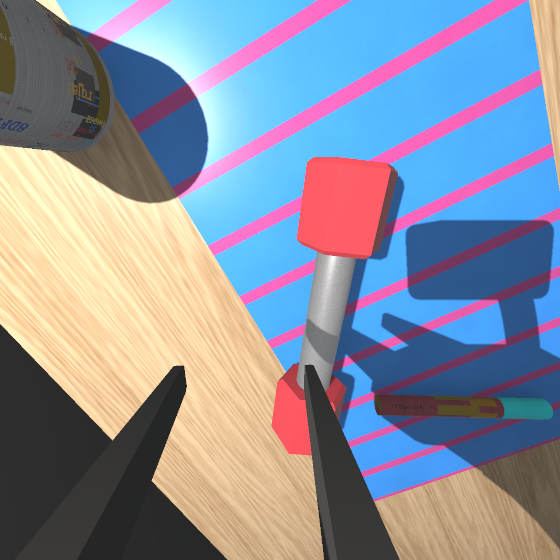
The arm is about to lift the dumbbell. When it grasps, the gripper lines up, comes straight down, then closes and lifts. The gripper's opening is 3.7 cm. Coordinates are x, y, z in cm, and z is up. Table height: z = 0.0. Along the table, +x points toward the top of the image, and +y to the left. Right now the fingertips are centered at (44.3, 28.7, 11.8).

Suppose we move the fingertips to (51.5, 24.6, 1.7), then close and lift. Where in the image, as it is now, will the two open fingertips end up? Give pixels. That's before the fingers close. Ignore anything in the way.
(299, 150) and (365, 150)

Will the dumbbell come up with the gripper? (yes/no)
no
